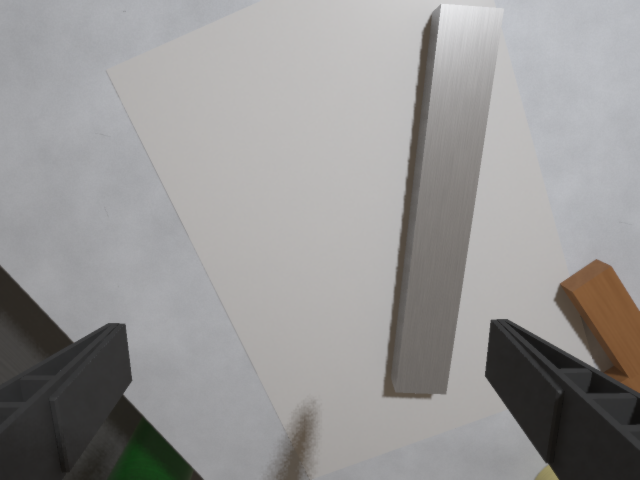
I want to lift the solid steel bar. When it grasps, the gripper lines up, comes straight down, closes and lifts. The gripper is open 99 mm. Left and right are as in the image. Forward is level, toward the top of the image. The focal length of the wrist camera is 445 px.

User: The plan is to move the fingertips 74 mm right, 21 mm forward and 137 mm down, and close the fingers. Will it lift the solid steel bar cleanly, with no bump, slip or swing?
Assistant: Yes.

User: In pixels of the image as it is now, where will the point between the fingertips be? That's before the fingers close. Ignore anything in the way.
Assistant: (439, 196)

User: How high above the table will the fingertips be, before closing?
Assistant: 6 mm
